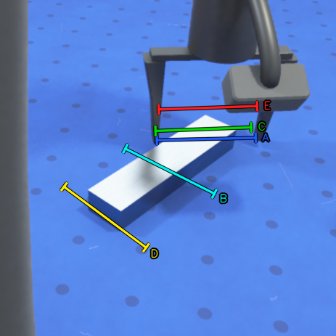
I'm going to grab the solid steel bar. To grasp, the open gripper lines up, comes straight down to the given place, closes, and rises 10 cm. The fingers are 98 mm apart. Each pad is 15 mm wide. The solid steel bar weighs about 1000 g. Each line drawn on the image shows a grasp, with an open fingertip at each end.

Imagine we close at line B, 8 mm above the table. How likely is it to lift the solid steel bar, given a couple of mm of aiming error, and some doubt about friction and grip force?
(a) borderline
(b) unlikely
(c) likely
c
